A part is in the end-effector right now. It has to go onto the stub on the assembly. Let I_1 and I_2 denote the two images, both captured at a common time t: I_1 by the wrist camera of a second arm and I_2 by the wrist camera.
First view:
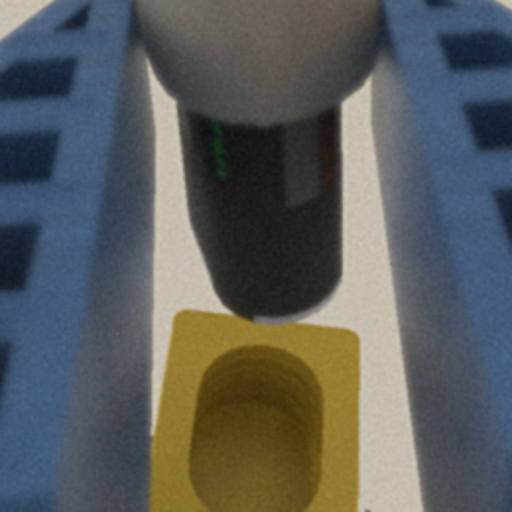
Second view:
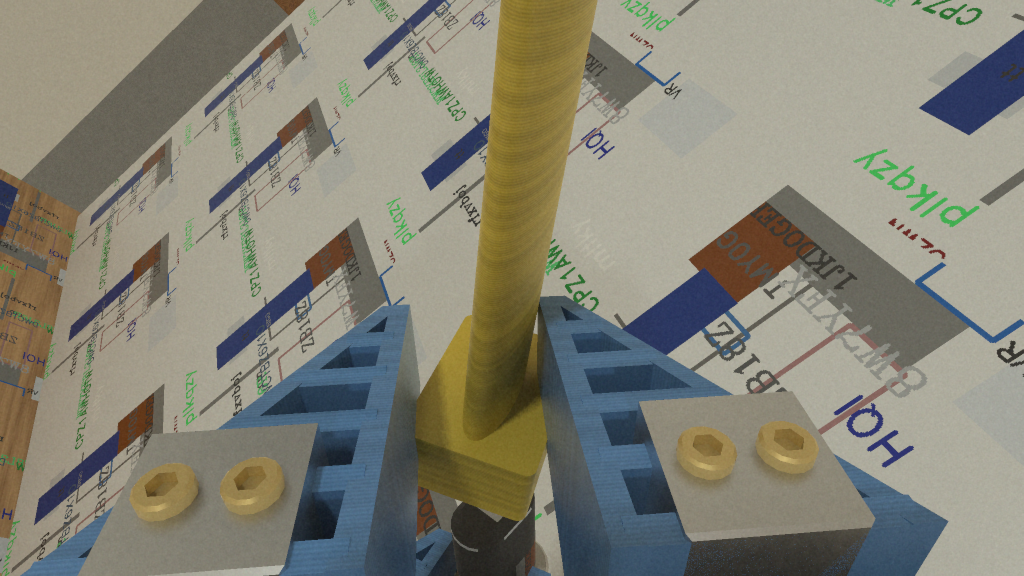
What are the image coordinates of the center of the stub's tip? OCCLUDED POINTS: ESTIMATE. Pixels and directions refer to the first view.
(264, 253)
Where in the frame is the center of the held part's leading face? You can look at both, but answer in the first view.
(258, 430)
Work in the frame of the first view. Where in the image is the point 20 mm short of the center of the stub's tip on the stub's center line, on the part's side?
(272, 378)
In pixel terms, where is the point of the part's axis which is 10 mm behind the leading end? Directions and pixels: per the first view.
(248, 483)
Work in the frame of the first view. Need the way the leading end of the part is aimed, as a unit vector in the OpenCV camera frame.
[0.14, -0.83, -0.54]
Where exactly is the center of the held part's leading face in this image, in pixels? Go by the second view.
(489, 432)
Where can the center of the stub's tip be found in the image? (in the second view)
(492, 502)
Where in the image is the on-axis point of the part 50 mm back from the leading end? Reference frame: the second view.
(523, 205)
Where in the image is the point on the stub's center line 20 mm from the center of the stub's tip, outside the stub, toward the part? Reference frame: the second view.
(488, 440)
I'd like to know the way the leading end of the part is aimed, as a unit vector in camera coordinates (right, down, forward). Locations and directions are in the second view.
[-0.11, 0.77, 0.63]
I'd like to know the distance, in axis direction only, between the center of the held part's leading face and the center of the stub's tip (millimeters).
25.6 mm
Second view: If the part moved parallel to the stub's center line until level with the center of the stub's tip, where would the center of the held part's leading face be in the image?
(495, 514)
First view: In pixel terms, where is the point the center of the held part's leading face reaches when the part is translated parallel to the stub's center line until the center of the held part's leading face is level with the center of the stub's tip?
(246, 274)
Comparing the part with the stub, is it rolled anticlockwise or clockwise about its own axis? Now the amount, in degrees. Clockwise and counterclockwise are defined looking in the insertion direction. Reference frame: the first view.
anticlockwise, 22°
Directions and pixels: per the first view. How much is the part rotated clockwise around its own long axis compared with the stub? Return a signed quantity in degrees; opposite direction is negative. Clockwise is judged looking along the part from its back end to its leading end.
-22
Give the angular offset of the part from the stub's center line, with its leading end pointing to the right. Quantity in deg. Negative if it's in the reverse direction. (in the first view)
+9
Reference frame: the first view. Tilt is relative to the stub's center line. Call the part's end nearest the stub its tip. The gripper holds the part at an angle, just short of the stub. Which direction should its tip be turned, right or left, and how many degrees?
Left, 9 degrees
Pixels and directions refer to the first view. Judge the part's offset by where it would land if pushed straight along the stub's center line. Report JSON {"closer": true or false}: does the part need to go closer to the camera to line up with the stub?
{"closer": false}
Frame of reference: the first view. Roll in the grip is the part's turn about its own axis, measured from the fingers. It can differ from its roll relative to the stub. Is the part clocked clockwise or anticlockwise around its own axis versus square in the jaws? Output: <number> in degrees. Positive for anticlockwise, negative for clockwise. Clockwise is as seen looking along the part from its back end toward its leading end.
-23
